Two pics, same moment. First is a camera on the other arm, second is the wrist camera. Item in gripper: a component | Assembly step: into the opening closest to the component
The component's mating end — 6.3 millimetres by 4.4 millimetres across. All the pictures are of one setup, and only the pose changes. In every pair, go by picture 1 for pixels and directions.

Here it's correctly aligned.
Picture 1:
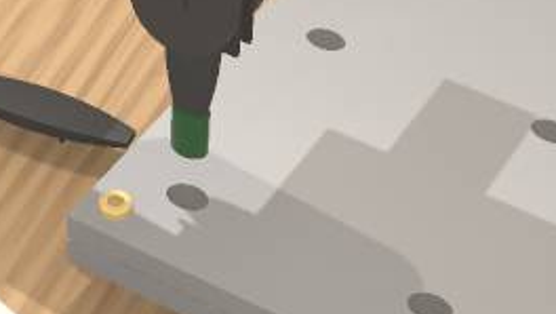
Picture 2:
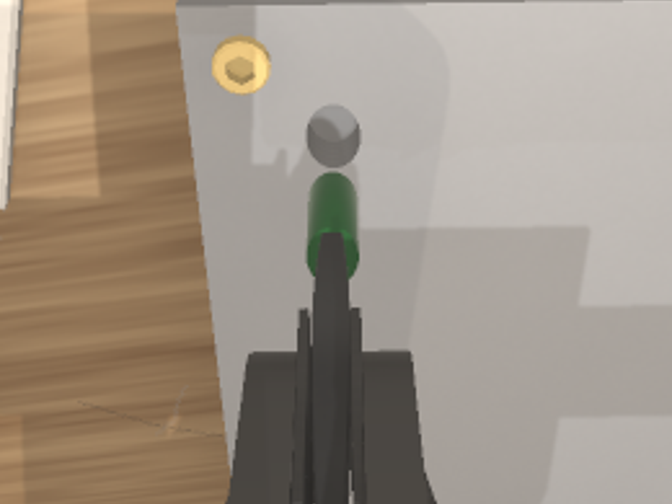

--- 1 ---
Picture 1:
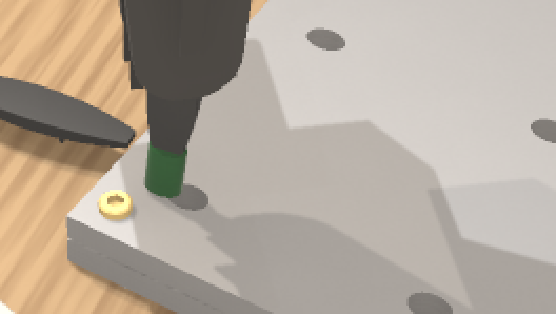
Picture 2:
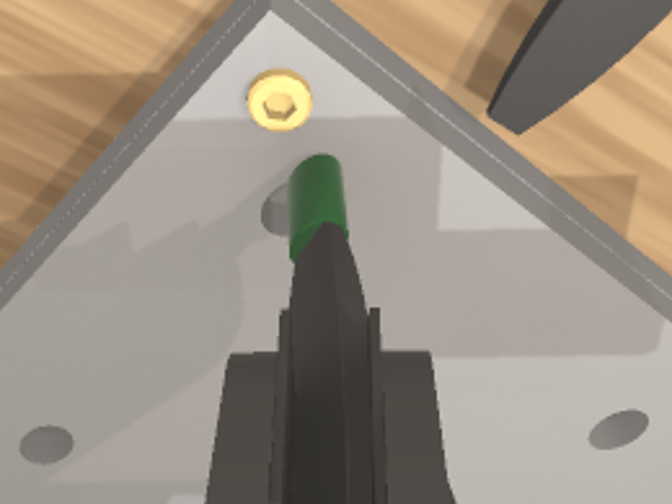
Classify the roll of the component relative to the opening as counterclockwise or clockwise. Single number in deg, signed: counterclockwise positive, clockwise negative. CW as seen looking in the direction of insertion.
11
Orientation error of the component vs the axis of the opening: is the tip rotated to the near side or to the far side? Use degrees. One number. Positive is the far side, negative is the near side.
-4
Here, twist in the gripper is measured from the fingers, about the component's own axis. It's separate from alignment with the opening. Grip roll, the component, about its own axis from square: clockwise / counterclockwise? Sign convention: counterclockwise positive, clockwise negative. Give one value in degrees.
-31
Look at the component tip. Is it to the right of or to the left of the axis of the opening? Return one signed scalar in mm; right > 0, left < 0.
-3.9
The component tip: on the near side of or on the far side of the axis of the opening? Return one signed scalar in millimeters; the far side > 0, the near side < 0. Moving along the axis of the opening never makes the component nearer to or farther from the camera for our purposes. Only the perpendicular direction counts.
1.2
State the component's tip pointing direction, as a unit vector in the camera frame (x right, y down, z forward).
[-0.11, 0.74, 0.67]
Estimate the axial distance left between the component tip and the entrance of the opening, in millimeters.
0.6 mm

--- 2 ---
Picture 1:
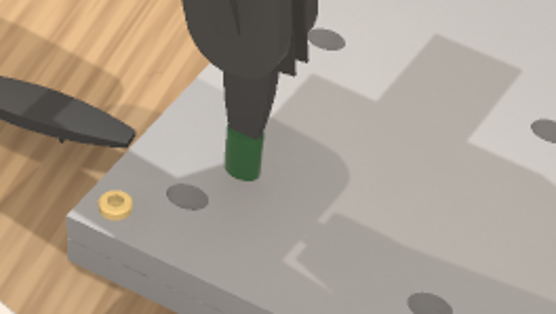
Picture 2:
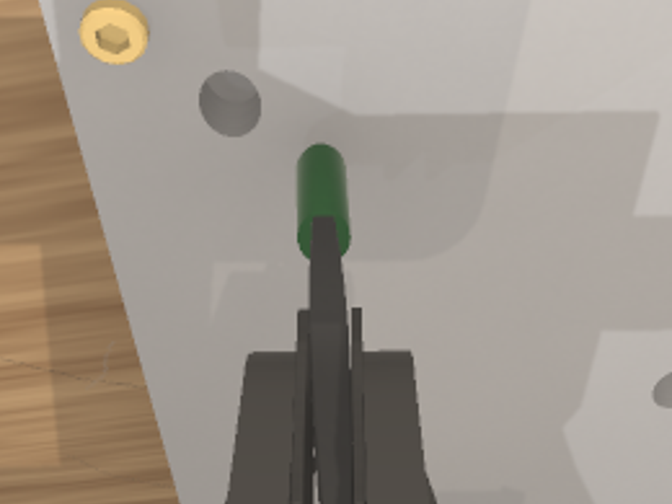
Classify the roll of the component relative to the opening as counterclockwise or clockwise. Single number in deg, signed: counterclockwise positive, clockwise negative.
-1
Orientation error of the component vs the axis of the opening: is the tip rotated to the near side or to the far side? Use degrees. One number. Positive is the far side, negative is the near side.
-2
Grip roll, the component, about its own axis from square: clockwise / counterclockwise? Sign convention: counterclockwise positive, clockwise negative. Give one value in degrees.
0
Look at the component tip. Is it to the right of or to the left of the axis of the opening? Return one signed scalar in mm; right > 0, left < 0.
8.4
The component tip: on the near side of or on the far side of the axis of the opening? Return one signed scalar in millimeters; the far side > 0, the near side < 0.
3.9
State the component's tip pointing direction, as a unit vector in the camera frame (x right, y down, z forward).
[-0.05, 0.72, 0.69]
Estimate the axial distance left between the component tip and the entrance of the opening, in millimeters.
2.5 mm
